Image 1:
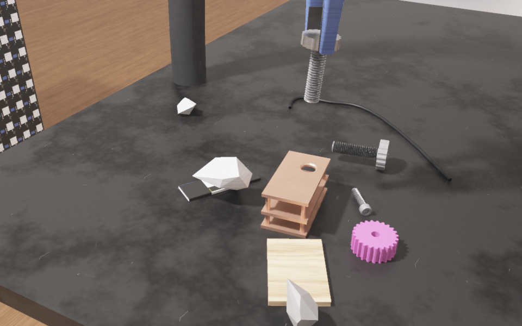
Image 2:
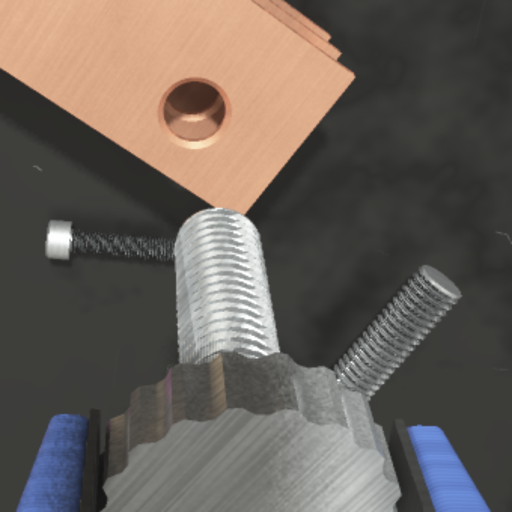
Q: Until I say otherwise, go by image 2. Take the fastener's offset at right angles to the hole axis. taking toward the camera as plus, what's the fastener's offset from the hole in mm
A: +2.0 mm

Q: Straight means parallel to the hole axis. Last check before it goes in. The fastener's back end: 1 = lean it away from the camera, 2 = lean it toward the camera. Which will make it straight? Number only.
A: 2

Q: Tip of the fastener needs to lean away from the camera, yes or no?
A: Yes

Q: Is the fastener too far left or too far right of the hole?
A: right
